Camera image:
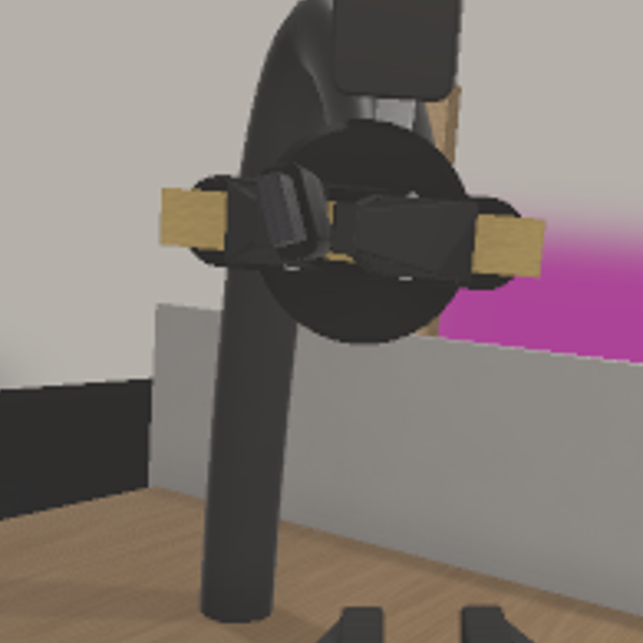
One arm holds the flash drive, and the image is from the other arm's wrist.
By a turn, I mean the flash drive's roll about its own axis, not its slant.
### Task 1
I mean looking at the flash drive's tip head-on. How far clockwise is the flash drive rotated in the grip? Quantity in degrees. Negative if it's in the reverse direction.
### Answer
-18

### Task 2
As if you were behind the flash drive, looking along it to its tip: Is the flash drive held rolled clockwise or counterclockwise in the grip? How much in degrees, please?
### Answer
clockwise, 18°

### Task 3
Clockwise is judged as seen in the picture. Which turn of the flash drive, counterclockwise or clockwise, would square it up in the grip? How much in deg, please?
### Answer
clockwise, 18°
